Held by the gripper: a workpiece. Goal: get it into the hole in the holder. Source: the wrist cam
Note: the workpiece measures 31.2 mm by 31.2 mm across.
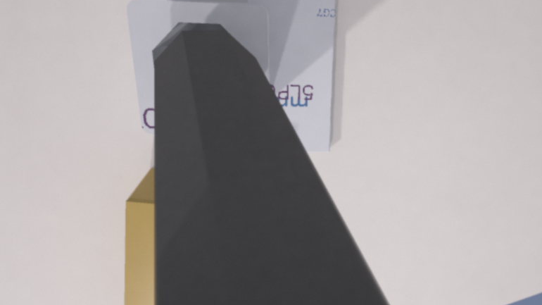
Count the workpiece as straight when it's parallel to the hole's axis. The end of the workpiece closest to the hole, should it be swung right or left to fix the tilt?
It should be swung right.
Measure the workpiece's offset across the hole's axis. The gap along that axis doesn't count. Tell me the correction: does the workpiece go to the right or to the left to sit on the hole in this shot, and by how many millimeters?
To the left, 2.9 millimeters
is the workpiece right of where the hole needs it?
yes
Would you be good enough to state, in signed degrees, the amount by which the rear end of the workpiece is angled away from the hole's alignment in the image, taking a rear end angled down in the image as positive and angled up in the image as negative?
+14°
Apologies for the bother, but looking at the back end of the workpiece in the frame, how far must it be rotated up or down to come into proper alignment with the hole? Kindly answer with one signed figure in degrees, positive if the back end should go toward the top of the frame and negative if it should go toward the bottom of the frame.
+14°
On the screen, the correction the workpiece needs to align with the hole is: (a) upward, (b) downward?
(a) upward
